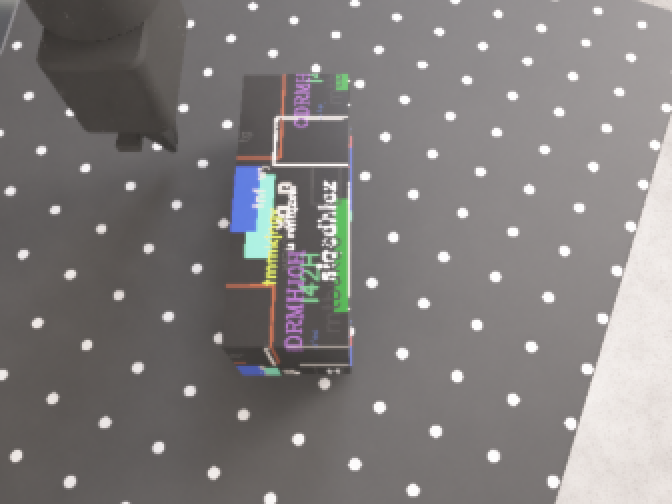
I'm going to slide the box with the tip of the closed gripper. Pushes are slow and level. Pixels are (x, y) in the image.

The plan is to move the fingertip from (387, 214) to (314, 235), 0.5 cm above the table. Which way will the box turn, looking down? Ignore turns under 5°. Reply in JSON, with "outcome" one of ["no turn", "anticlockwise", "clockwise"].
{"outcome": "no turn"}

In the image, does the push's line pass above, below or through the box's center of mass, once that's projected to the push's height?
Through it

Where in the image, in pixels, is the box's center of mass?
(296, 222)

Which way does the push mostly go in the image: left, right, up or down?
left
